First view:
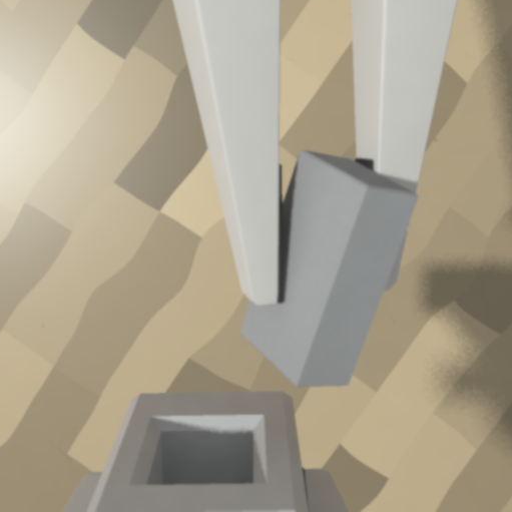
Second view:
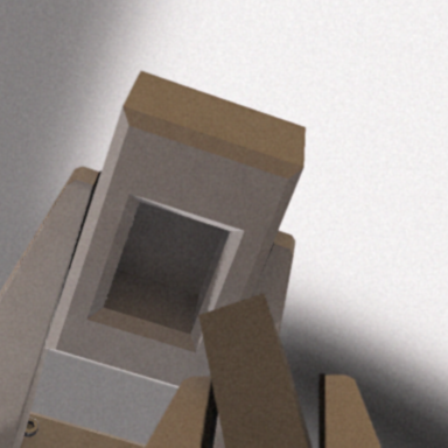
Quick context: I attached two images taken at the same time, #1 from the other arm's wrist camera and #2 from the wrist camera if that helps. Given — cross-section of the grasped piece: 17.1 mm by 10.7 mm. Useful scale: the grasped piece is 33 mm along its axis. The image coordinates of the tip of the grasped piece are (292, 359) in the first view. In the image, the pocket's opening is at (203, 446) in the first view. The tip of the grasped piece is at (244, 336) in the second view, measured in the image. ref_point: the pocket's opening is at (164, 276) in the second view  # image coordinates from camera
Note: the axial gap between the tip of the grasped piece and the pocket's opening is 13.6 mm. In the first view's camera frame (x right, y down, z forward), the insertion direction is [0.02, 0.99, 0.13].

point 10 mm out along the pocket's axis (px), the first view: (201, 387)
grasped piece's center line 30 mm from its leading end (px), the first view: (351, 190)
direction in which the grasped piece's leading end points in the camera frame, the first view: [-0.29, 0.92, 0.25]
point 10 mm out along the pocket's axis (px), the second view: (154, 309)
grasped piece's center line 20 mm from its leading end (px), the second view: (269, 440)
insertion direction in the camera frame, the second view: [0.00, -0.37, 0.93]
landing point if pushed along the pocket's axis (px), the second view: (249, 289)
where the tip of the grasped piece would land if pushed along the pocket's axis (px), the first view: (293, 438)
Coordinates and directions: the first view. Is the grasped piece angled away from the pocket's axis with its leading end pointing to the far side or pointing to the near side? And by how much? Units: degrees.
far side, 7°
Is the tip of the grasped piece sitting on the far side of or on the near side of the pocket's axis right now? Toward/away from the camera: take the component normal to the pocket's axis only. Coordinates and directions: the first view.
far side
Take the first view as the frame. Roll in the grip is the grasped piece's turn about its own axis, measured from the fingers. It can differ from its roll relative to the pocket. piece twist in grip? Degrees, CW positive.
-11°
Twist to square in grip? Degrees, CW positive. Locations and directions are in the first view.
+11°
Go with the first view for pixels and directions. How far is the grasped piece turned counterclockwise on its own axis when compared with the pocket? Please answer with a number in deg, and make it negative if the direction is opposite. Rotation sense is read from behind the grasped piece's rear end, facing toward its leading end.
+34
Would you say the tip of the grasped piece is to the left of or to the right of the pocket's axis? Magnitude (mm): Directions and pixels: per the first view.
right, 15 mm
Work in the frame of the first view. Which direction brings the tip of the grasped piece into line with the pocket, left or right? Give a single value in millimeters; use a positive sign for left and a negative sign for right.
+15
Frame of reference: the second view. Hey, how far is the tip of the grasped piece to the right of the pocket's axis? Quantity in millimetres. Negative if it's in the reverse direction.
+15
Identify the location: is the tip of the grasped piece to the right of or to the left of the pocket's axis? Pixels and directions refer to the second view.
right
